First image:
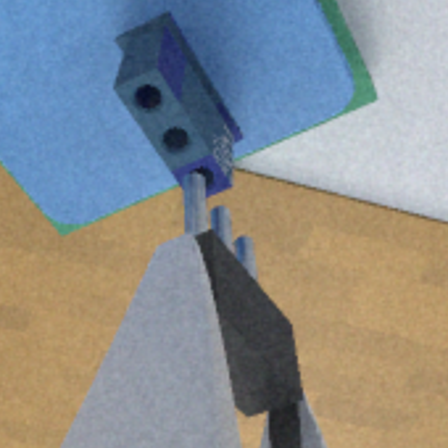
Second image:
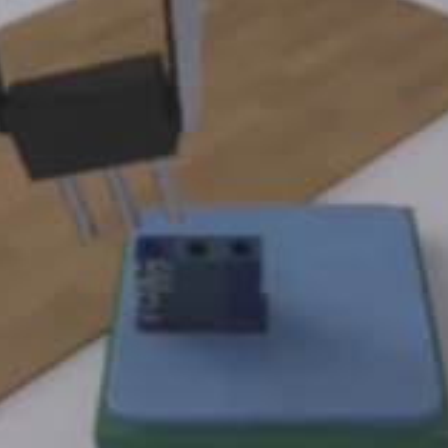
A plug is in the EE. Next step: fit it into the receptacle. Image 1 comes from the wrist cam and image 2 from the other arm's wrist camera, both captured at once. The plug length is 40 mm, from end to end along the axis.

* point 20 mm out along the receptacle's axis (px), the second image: (194, 183)
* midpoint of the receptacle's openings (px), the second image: (198, 247)
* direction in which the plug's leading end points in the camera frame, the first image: [-0.08, -0.70, 0.71]
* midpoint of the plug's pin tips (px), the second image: (132, 227)
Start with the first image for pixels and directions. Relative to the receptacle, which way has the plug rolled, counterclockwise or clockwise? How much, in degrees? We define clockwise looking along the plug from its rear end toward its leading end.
0°
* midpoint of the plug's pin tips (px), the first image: (219, 213)
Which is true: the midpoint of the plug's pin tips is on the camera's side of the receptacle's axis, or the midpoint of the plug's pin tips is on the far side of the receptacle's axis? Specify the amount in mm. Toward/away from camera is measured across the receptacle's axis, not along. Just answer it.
13.0 mm to the far side
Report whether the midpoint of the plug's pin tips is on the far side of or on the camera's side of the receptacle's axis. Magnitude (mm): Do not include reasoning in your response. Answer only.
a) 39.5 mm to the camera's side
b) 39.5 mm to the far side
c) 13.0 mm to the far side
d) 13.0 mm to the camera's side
c
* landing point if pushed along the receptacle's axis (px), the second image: (136, 253)
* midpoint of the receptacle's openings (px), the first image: (175, 140)
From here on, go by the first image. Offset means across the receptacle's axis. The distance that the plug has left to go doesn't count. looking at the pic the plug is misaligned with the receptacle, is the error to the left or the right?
to the right
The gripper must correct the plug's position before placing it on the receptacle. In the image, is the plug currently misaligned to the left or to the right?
To the right
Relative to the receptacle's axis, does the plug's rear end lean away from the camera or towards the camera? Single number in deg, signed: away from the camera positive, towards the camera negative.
9
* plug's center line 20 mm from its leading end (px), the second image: (108, 160)
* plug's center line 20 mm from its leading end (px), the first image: (226, 283)
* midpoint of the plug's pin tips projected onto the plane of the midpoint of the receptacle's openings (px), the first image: (220, 190)
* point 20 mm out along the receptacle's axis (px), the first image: (168, 192)
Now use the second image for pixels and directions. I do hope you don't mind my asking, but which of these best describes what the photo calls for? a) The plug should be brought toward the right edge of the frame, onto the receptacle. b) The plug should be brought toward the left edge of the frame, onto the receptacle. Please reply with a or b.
a
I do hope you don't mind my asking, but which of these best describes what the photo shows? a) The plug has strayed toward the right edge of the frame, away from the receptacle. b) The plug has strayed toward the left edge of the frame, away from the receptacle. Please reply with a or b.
b
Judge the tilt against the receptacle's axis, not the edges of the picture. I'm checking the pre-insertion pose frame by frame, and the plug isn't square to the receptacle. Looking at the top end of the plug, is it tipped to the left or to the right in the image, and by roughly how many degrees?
To the left, about 10°
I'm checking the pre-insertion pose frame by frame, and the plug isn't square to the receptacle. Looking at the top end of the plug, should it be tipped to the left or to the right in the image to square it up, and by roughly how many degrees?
To the right, about 10°
